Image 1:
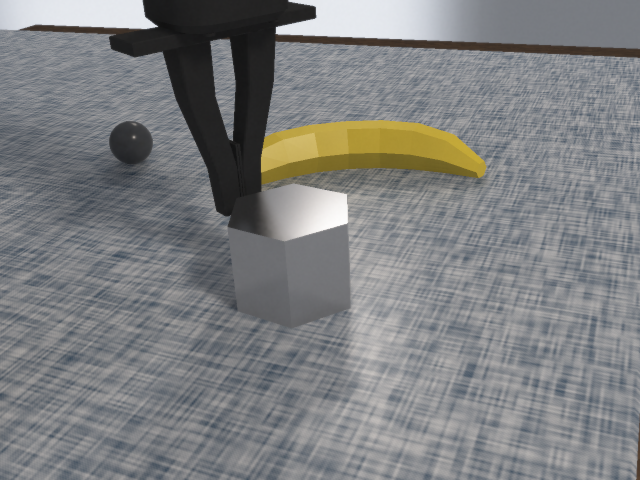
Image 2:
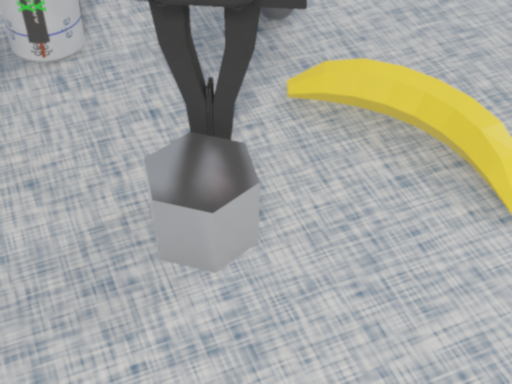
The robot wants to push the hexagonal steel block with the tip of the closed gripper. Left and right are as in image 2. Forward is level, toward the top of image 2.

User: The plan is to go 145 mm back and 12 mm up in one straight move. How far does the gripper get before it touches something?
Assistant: About 9 mm
